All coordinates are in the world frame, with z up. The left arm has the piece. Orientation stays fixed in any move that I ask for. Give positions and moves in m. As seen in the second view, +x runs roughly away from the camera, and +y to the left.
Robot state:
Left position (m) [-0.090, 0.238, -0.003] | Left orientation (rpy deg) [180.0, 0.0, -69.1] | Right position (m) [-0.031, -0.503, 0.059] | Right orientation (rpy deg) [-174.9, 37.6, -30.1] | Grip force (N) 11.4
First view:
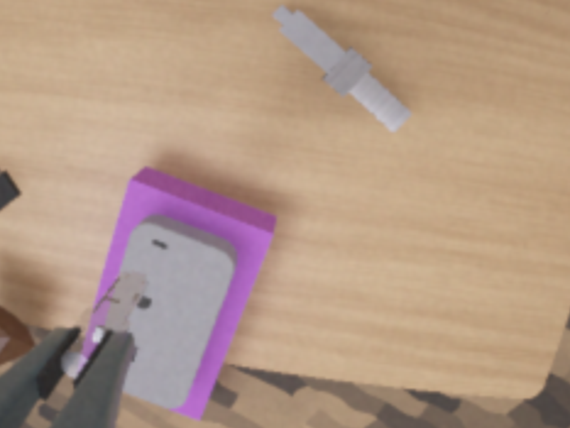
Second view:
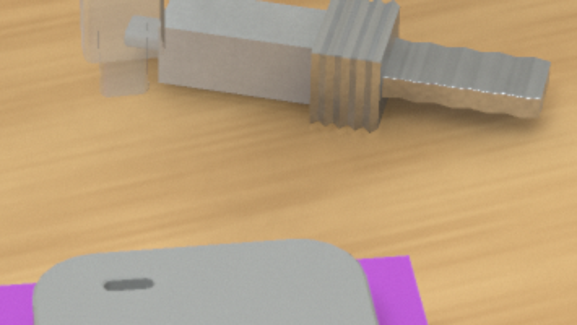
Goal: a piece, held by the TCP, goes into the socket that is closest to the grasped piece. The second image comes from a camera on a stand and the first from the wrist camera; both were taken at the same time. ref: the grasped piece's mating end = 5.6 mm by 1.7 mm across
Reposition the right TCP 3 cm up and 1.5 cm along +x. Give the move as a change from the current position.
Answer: [0.015, 0.000, 0.030]

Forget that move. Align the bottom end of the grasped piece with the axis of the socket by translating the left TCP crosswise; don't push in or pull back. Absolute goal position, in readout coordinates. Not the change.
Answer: [-0.090, 0.238, -0.003]
